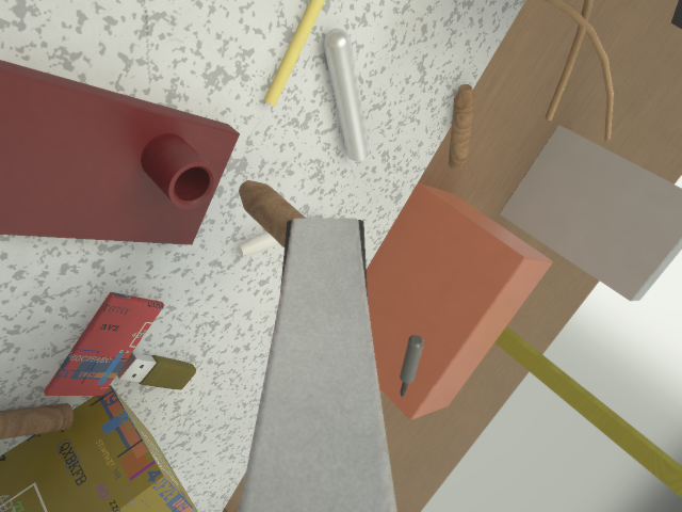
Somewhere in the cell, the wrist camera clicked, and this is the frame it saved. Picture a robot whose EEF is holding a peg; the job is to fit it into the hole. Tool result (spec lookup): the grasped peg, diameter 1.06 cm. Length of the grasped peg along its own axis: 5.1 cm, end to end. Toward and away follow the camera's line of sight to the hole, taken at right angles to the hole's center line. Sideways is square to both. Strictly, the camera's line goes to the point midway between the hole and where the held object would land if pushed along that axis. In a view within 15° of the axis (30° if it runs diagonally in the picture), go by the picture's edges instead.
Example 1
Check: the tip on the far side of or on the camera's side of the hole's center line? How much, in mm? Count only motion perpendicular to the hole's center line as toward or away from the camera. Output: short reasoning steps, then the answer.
Tip at [246, 188], hole at [194, 185]
Gap along the axis ≈ 11.3 mm
Pushed straight in, it lands at [227, 170]
Its miss has a component of 13.2 px away from the camera
Scale that way ≈ 2.43 px/mm
Offset = 13.2 / 2.43 = 5.4 mm
Answer: far side, 5.4 mm
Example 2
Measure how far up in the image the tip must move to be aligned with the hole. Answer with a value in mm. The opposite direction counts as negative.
-10.8
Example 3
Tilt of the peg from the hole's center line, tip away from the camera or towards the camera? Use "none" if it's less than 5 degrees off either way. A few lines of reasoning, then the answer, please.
If it were straight, the peg would be seen about 46° from end-on
It's seen about 46° from end-on
Its rear end leans 46 - 46 = 0°
Answer: none
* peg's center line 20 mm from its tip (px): [283, 222]
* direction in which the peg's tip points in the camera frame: [-0.63, -0.57, 0.53]
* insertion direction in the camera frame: [-0.63, -0.57, 0.52]
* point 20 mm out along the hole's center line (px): [227, 219]
